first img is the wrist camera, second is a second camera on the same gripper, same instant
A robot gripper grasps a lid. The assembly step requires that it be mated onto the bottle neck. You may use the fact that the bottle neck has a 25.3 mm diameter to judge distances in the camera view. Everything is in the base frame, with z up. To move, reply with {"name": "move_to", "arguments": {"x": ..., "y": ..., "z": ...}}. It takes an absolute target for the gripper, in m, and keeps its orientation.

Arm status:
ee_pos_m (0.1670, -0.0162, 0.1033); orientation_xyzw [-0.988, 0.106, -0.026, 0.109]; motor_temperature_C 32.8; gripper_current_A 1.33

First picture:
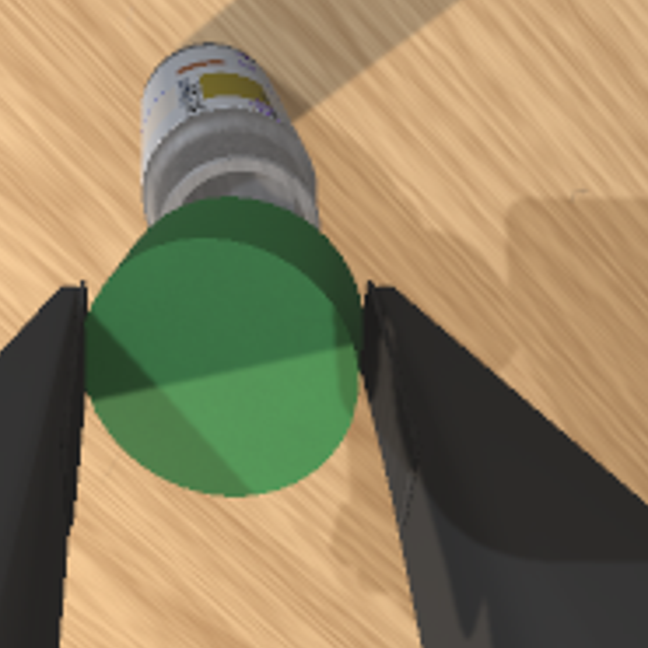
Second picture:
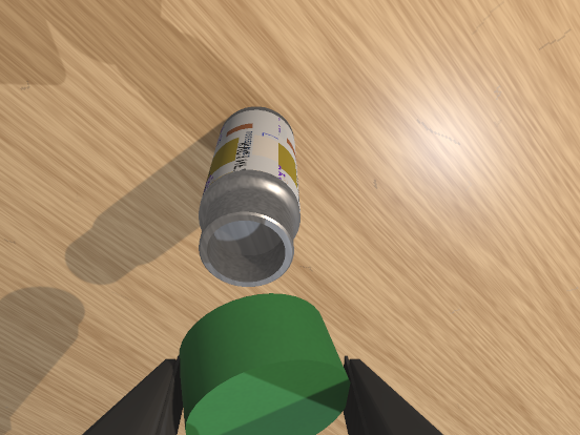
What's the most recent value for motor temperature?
32.8 C

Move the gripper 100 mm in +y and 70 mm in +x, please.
{"name": "move_to", "arguments": {"x": 0.2370, "y": 0.0838, "z": 0.1033}}
